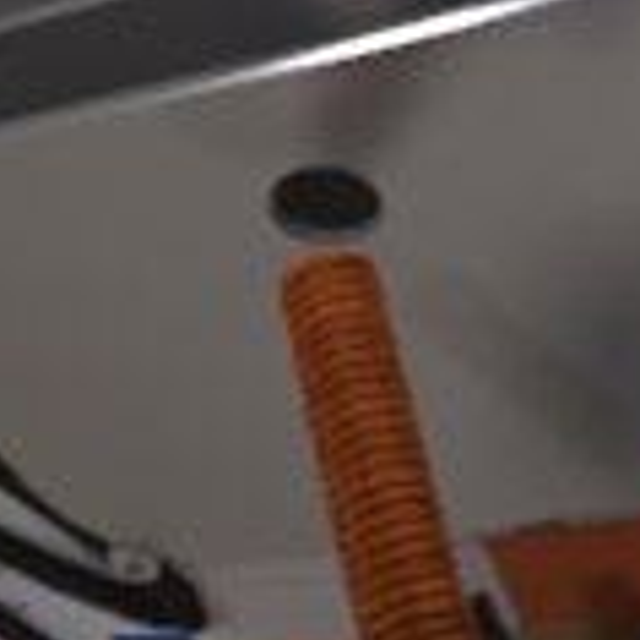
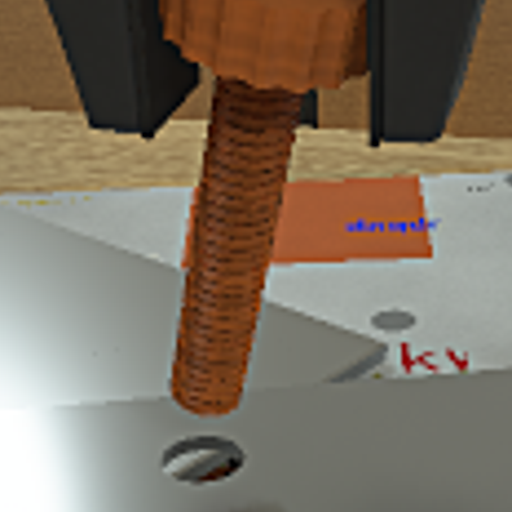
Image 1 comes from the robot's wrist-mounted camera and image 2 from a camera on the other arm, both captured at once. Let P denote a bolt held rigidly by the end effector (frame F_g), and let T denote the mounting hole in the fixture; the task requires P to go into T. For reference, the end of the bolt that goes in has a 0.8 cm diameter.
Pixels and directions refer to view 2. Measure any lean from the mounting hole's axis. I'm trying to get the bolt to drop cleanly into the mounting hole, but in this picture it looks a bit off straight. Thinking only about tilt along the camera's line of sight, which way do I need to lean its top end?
Away from the camera

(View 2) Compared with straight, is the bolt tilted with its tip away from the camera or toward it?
It's tilted with its tip away from the camera.

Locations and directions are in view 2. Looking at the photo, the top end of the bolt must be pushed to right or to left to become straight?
left

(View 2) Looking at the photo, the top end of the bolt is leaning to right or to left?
right

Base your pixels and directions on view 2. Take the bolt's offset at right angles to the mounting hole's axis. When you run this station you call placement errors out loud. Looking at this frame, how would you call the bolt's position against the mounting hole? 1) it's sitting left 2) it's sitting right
2

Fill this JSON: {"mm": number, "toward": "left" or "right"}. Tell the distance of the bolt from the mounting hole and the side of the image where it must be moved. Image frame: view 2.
{"mm": 1, "toward": "left"}

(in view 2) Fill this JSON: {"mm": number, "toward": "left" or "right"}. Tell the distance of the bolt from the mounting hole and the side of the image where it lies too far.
{"mm": 1, "toward": "right"}
